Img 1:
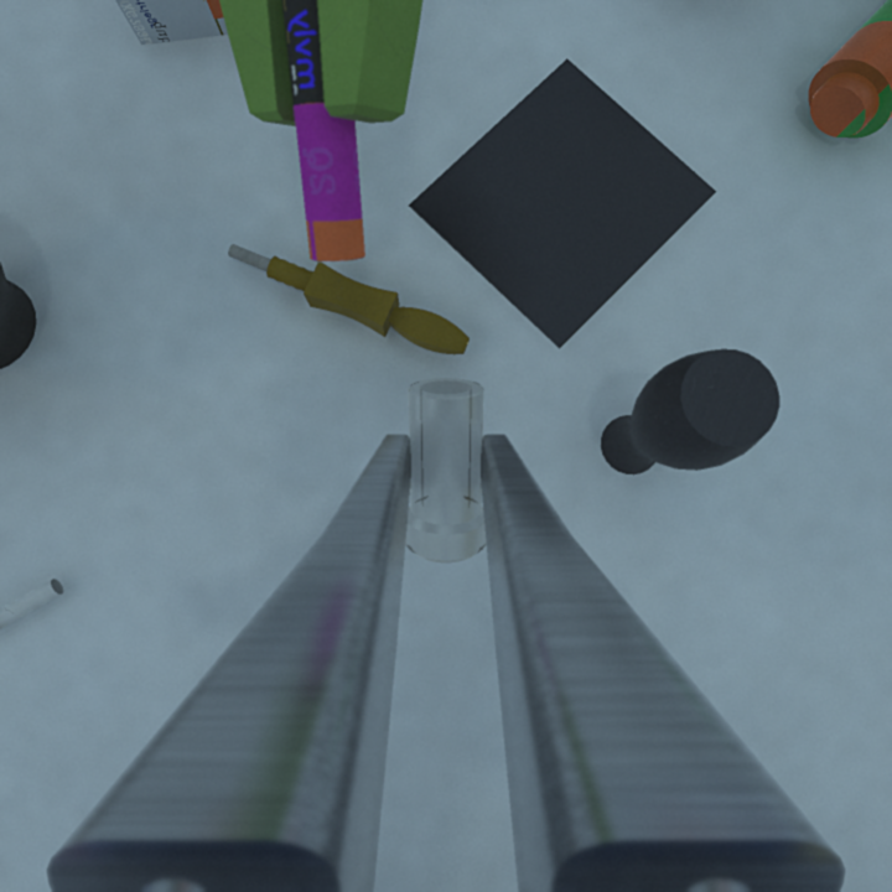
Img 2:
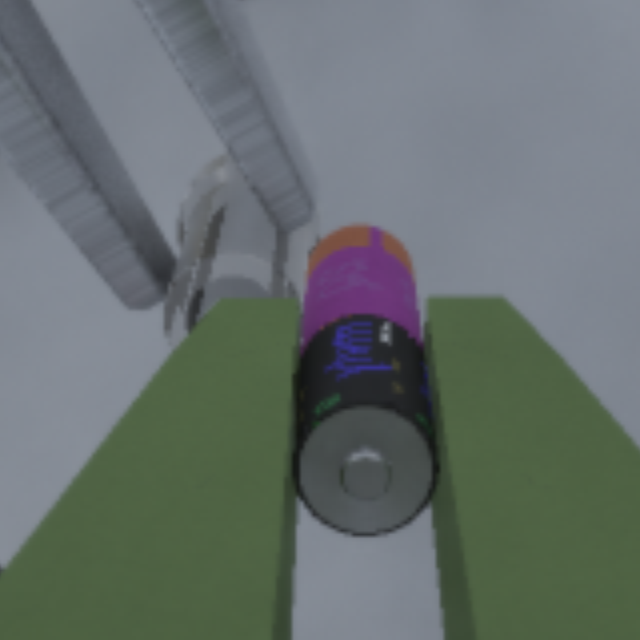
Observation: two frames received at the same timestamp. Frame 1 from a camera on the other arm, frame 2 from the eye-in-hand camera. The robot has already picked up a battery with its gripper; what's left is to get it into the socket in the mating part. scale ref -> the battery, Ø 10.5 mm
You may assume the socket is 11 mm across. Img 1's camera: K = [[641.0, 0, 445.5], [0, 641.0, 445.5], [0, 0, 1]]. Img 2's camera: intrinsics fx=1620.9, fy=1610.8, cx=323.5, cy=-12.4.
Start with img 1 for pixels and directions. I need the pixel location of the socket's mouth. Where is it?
(446, 387)

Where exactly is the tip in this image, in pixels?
(337, 258)

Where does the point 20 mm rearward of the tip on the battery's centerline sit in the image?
(327, 143)

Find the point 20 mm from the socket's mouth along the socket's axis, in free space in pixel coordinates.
(446, 292)

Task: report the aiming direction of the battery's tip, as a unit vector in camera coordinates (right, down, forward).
[0.03, 0.92, 0.40]

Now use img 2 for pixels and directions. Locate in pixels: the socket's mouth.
(233, 320)

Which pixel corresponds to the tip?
(360, 275)

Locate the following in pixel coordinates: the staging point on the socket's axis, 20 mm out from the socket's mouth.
(219, 395)

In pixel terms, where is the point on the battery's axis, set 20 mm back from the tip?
(362, 348)

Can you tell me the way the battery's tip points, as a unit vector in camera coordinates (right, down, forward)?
[0.01, -0.14, 0.99]

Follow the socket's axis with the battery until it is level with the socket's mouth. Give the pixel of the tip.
(358, 188)

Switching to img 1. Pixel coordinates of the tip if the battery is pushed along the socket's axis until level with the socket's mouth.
(345, 396)

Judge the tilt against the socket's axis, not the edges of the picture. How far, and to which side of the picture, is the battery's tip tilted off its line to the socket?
2° to the right

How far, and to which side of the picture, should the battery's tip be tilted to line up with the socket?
2° to the left

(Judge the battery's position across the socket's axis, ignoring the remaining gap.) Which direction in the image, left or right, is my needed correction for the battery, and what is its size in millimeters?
Right, 21.1 mm

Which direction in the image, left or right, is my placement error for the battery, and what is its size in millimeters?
Left, 21.1 mm

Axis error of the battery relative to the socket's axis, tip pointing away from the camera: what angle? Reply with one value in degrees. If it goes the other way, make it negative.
2

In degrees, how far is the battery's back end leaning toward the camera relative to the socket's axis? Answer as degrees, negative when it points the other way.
2

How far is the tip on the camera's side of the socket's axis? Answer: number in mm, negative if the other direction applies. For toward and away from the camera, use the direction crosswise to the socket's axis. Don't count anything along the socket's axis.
5.2

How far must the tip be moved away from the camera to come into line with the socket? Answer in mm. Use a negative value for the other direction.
5.2

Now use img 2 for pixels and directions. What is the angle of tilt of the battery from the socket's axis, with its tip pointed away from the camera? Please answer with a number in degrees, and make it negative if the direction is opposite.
3

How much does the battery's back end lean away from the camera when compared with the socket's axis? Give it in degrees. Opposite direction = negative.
-3
